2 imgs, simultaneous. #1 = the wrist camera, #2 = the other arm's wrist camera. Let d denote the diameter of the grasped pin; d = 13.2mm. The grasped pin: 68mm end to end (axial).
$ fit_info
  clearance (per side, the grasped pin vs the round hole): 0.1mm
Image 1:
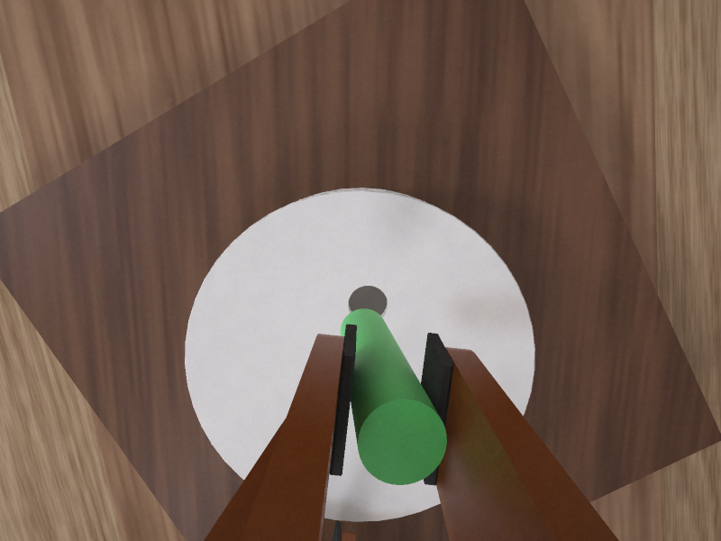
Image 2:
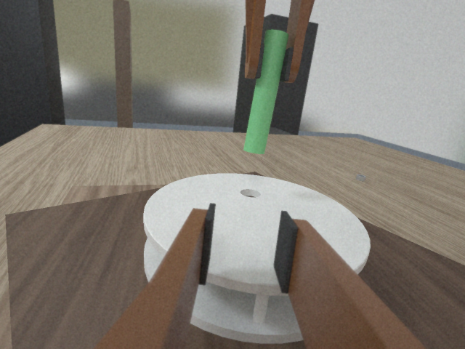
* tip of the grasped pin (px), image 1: (363, 331)
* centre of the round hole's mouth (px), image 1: (368, 304)
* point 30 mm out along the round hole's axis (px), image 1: (368, 333)
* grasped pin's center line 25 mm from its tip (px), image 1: (372, 357)
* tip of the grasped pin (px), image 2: (253, 151)
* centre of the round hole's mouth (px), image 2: (250, 193)
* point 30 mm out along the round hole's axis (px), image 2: (256, 148)
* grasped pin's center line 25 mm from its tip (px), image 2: (261, 110)
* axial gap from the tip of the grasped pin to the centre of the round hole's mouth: 28.0 mm
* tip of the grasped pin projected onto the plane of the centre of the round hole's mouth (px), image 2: (248, 193)
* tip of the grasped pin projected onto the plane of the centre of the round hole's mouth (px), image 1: (363, 305)
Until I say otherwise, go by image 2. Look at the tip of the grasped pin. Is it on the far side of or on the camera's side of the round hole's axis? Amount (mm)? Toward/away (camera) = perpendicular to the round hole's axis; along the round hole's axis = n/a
0.6 mm to the camera's side
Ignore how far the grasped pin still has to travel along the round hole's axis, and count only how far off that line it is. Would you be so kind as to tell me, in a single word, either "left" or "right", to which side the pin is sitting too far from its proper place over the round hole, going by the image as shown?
left
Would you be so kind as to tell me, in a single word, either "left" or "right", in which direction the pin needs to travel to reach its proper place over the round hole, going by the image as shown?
right
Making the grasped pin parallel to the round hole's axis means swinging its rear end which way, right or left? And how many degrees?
3° left
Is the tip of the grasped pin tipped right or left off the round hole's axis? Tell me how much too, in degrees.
3° left
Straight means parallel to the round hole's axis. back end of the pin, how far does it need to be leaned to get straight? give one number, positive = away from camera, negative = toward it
-6°
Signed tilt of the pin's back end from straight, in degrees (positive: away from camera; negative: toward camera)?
+6°
